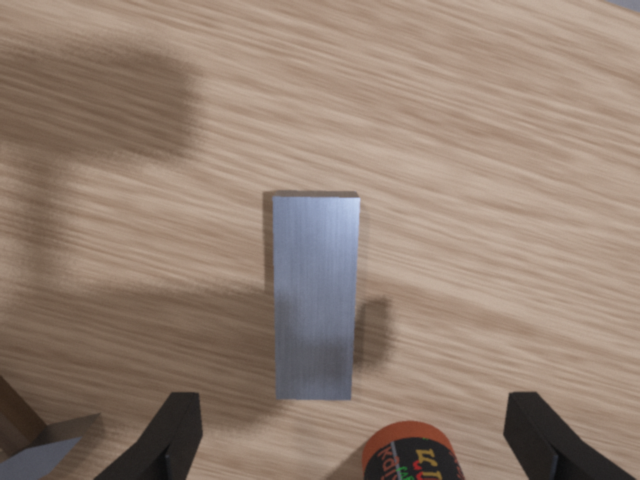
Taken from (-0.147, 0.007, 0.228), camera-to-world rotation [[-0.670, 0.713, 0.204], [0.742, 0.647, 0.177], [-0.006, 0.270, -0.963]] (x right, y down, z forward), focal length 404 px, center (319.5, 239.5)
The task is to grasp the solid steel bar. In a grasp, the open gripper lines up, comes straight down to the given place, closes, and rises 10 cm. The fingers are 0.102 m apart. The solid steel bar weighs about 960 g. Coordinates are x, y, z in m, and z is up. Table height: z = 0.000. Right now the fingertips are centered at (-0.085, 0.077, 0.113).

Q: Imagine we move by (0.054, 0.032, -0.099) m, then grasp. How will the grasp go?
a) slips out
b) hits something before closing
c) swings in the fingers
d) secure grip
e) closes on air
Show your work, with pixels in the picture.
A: Open fingertips: (236, 388) and (402, 388)
Their height above the table: 0.014 m
Way in: clear.
The fingers overlap it by 0.009 m from their tips.
Width at the pads: 0.044 m
Once gripped, the pads press on it head-on.
Weight: about 960 g
Center of mass: (315, 297), 0.057 m horizontally from the middle of where it's gripped
That's more twist than the pads can resist.
Answer: c
